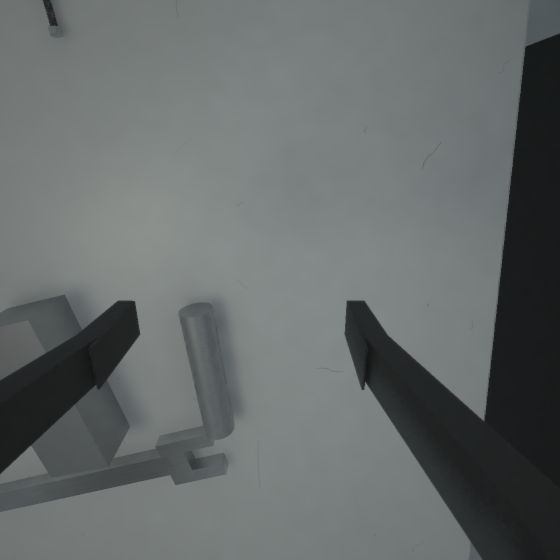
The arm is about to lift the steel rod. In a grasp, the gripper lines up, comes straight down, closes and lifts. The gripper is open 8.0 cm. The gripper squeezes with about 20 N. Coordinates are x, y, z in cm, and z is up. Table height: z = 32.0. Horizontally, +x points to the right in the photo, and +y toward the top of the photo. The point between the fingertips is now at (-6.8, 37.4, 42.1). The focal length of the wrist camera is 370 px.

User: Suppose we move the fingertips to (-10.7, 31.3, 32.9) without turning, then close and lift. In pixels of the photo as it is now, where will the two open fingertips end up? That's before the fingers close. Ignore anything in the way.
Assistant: (142, 337) and (260, 337)

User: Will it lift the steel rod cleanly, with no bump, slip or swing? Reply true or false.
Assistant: true

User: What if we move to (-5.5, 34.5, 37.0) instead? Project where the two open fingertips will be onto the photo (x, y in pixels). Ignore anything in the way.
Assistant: (202, 323) and (350, 323)

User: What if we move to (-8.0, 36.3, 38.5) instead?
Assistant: (142, 305) and (307, 305)

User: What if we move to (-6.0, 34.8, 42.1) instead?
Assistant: (164, 374) and (359, 375)

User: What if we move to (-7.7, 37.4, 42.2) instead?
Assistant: (114, 318) and (322, 318)
